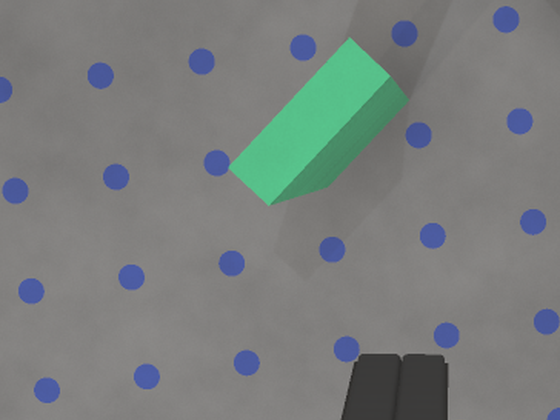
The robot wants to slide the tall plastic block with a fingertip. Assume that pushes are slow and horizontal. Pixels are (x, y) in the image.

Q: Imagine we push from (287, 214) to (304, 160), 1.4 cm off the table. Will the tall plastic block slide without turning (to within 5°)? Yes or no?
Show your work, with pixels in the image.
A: In the image, it goes mostly up.
The center of mass is at (336, 127). Projected to the push's height, it's at (350, 130).
The push's line passes left of the center of mass.
Pushing up, left of the center of mass, turns it clockwise.
Answer: No
